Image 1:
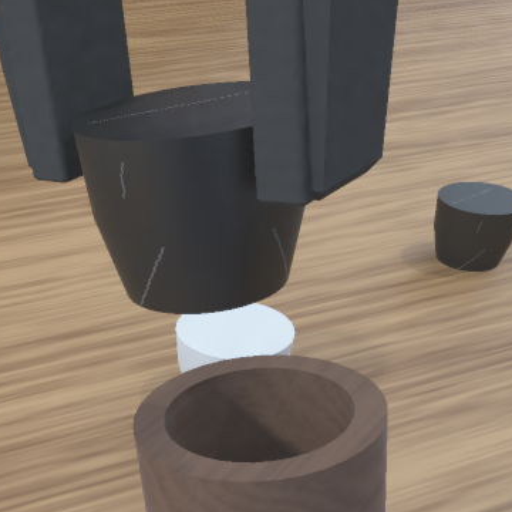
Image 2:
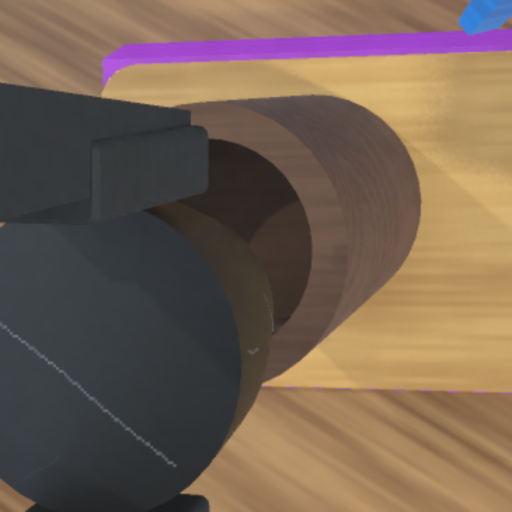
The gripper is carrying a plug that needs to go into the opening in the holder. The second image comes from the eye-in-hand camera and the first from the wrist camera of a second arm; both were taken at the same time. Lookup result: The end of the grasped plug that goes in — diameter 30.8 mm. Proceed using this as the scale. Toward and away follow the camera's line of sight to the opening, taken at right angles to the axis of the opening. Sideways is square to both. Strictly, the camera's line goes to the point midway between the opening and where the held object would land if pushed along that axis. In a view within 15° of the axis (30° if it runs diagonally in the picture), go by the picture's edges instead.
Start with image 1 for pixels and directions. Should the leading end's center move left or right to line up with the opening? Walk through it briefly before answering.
Leading end at [207, 280], opening at [257, 411]
Gap along the axis ≈ 24.2 mm
Pushed straight in, it lands at [220, 420]
Its miss has a component of 38.1 px left
Scale that way ≈ 6.09 px/mm
Offset = 38.1 / 6.09 = 6.3 mm
Answer: Right
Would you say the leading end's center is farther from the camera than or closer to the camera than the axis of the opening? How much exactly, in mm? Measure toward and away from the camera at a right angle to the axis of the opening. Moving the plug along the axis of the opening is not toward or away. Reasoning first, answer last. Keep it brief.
Image 1: leading end at [207, 280], opening at [257, 411]
Image 2: leading end at [178, 309], opening at [206, 247]
Let g be the gap along the axis, d the offset away from image 1's camera, and s the offset to the right in image 1
s ≈ -6.3 mm
In image 1 it looks 20.0 mm out along the axis: 0.87 g + 0.49 d + 0.01 s = 20.0
In image 2 it looks 6.0 mm out along the axis: 0.37 g + 0.9 d + 0.21 s = 6.0
Solving: g = 24.0 mm, d = -1.7 mm
Answer: 1.7 mm closer
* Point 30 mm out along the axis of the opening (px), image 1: [245, 234]
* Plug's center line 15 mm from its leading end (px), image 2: [127, 337]
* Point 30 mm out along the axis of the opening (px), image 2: [118, 284]
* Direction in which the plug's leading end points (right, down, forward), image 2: [0.21, -0.01, 0.98]
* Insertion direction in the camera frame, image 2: [0.21, -0.01, 0.98]
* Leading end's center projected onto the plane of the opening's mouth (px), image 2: [241, 276]
